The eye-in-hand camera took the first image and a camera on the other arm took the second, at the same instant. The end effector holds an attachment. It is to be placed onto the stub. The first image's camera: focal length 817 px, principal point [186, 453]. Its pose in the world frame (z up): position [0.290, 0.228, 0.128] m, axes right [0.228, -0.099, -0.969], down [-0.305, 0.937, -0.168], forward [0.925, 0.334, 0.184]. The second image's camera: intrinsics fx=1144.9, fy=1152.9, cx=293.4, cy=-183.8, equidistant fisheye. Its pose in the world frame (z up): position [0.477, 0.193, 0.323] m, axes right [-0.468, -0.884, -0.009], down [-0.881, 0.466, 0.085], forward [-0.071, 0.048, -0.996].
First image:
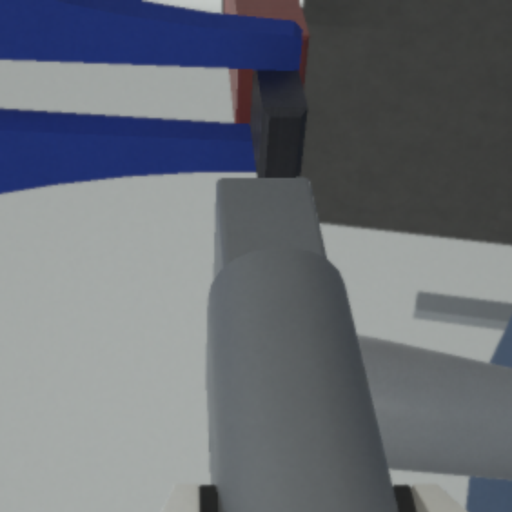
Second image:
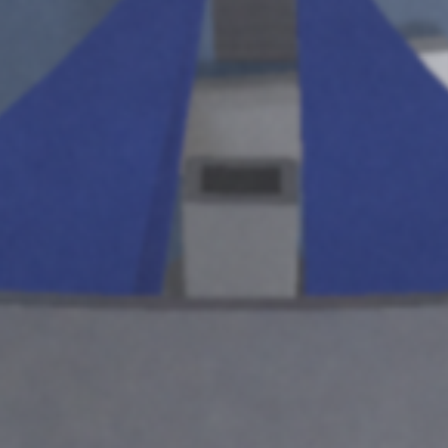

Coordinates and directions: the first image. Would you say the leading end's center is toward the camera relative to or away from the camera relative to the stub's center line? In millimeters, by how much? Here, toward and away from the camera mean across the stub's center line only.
Away, 2 mm

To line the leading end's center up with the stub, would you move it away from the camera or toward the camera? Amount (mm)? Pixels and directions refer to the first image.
Toward, 2 mm
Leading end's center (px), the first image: [259, 234]
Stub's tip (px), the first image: [282, 149]

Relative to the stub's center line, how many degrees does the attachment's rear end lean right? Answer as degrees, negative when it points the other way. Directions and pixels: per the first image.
0
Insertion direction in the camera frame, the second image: [-0.01, -0.94, -0.33]
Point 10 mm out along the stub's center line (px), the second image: [257, 106]
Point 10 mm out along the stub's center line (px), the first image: [288, 178]
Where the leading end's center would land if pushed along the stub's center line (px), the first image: [250, 166]
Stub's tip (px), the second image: [255, 54]
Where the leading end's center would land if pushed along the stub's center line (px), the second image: [236, 71]
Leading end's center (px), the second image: [240, 179]

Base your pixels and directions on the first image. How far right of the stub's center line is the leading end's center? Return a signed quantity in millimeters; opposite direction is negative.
-6

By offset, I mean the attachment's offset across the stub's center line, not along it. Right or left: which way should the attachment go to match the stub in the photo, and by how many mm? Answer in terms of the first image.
Right, 6 mm

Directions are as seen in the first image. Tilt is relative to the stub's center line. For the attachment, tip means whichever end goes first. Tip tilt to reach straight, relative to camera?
2° away from the camera.

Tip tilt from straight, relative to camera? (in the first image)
2° toward the camera.
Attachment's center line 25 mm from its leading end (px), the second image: [241, 288]
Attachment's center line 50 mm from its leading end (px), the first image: [293, 496]
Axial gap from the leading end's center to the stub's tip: 21 mm
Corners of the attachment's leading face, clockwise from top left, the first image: [216, 176], [310, 176], [297, 286], [212, 287]
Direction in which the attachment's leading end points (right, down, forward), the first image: [-0.01, -0.75, 0.67]

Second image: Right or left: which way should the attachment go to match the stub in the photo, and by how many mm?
Right, 3 mm

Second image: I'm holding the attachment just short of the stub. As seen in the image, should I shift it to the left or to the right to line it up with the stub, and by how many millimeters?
To the right, 3 mm
